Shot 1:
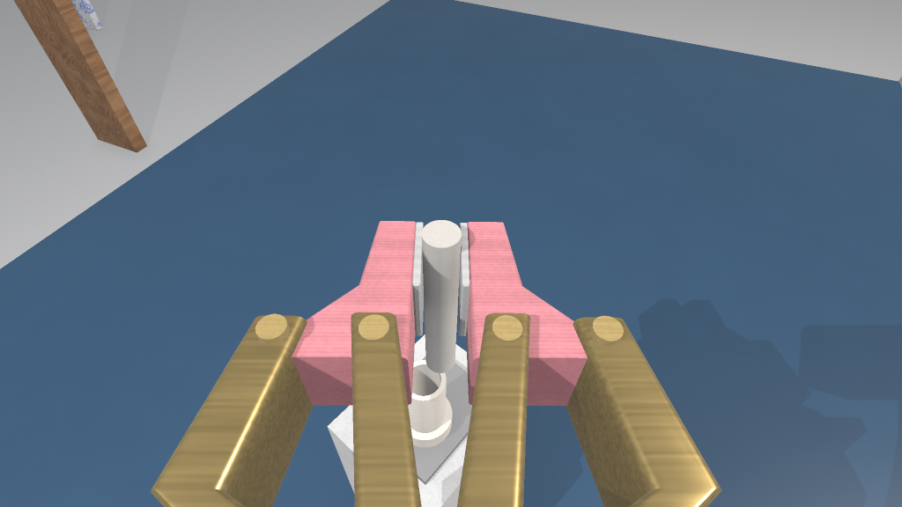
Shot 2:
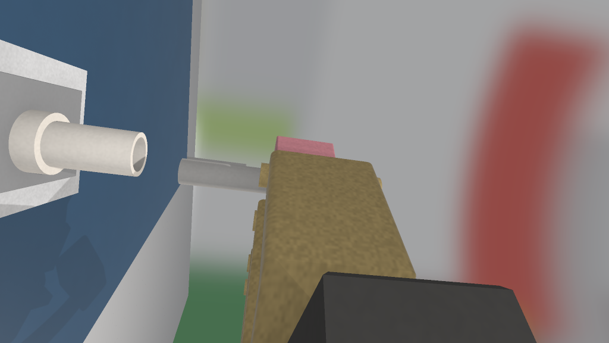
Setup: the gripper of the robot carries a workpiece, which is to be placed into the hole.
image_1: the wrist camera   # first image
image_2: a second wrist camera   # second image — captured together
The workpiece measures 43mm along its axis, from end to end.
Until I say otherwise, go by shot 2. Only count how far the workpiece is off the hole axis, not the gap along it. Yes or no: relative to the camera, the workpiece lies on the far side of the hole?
Yes
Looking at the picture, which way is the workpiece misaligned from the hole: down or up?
Down
